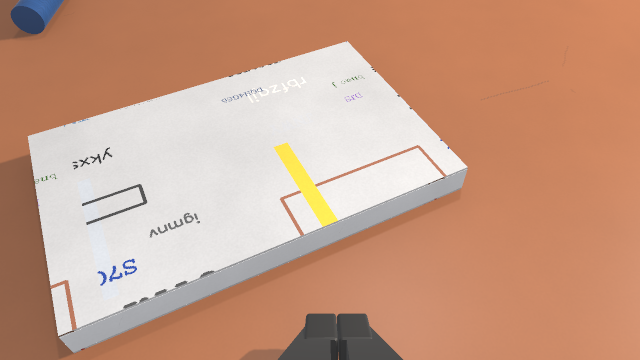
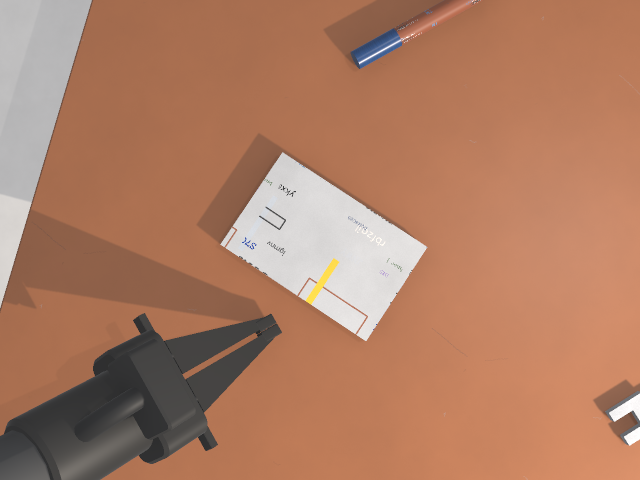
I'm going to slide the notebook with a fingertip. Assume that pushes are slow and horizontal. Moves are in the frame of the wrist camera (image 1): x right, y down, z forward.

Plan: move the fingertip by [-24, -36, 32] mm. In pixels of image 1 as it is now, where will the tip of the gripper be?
[265, 199]

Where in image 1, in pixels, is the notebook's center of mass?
[241, 162]

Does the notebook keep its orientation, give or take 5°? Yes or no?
Yes

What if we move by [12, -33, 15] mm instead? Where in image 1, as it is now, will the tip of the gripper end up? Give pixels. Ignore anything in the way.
[373, 210]
